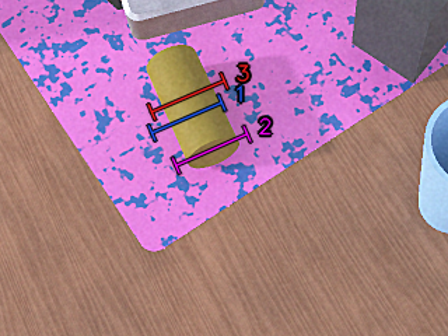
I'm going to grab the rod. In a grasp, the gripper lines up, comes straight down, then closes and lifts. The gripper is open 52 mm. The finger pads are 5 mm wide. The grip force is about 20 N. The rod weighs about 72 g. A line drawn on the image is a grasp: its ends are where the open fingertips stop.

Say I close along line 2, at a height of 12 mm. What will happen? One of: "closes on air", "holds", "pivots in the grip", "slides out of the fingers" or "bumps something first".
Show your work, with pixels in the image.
Open fingertips: (176, 165) and (247, 134)
Way in: clear.
The fingers overlap it by 25 mm from their tips.
Width at the pads: 36 mm
Once gripped, the pads press on it head-on.
Weight: about 72 g
Center of mass: (192, 106), 32 mm horizontally from the middle of where it's gripped
The pads can hold that.
Answer: holds
